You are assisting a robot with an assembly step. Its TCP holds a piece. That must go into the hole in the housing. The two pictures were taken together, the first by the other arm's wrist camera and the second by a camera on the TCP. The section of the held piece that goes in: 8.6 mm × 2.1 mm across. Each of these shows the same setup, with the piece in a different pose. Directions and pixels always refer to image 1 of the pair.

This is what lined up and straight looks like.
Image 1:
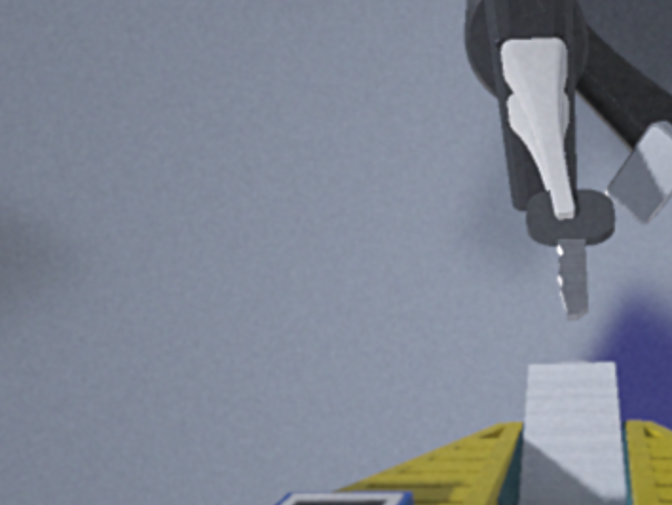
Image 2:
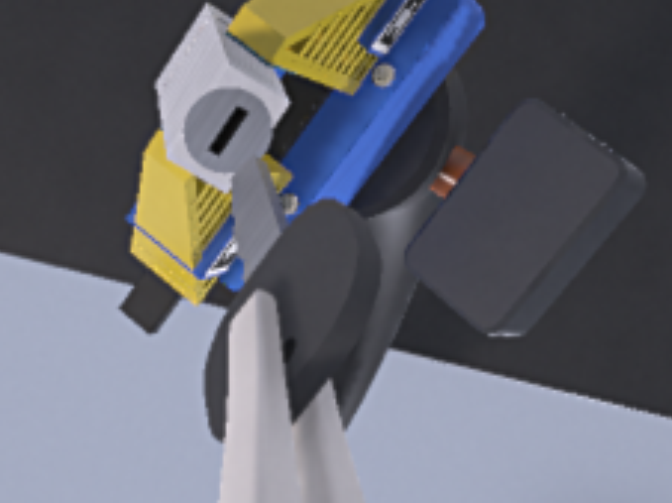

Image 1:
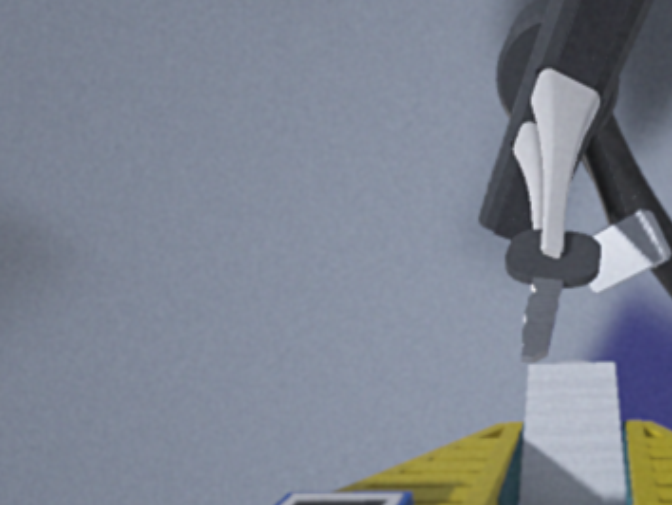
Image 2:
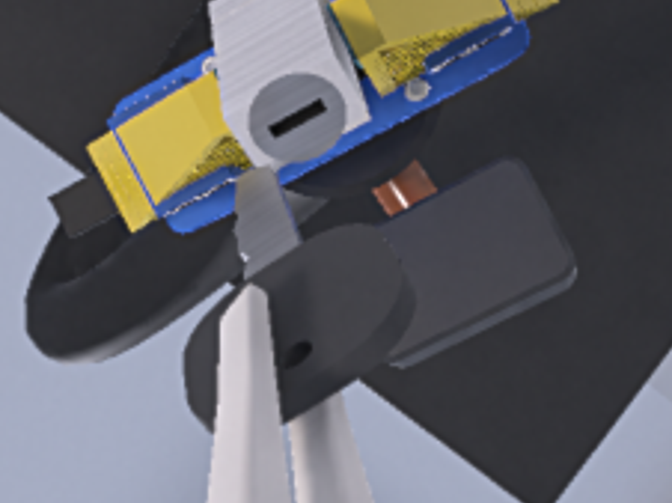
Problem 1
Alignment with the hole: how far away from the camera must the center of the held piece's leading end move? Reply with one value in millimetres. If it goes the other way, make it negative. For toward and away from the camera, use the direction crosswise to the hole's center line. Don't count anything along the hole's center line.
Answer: +2

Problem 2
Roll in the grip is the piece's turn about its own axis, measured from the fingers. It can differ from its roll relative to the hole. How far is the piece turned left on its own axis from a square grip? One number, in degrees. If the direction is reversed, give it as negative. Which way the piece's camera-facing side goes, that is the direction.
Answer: +22

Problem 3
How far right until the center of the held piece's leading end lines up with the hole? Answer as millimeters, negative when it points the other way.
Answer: +10

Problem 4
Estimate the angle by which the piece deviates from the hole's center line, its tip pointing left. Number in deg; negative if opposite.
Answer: +7
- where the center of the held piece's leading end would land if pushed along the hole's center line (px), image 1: [525, 375]

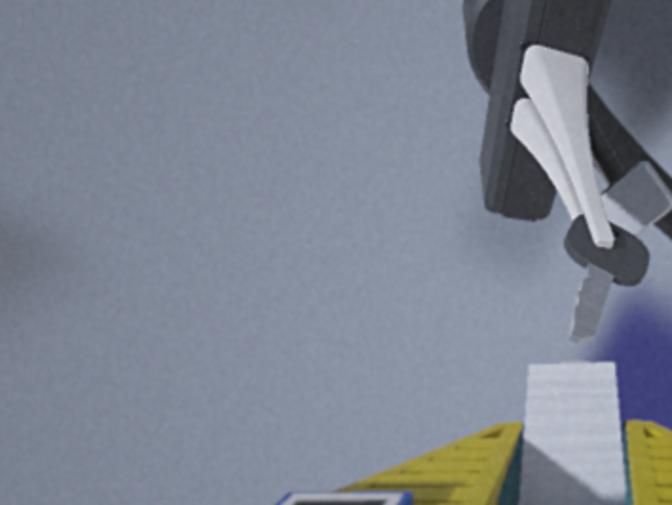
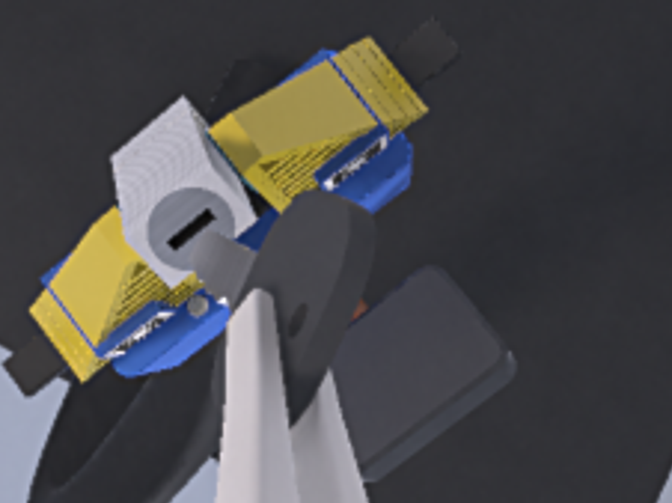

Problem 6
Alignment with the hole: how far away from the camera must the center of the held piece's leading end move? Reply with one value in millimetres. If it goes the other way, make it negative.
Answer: -2

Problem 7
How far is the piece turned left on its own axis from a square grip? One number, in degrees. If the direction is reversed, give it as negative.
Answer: -6

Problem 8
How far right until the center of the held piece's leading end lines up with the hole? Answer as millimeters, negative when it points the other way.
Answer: -1

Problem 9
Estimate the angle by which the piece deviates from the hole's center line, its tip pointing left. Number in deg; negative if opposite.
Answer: +14
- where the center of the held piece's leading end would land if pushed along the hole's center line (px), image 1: [575, 385]

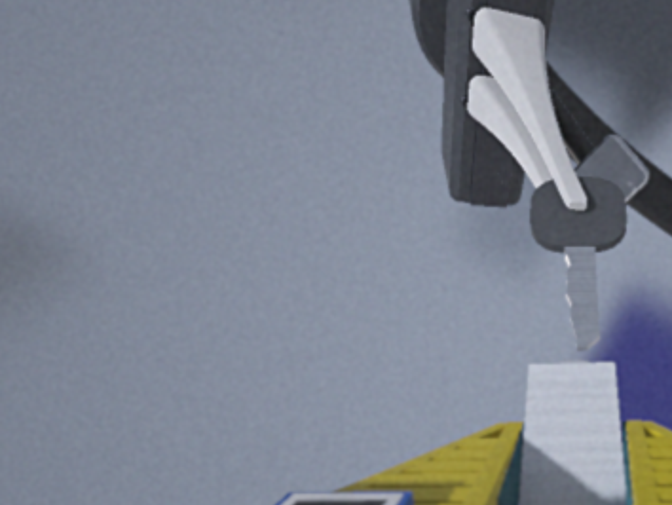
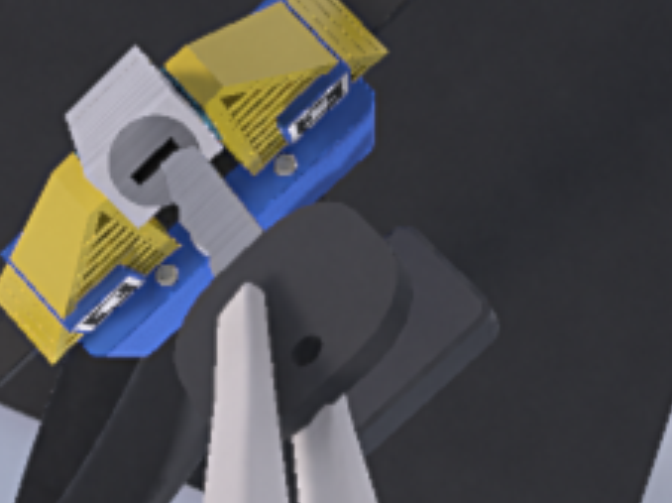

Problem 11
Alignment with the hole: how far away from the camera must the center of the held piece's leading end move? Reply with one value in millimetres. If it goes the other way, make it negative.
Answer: -1

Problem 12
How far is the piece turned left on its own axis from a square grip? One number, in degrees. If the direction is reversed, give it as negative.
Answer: +15

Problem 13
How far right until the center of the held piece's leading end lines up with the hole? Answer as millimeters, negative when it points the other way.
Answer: -2

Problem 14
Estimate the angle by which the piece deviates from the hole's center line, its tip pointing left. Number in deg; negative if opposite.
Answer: 0
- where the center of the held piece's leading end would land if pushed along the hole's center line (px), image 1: [583, 383]
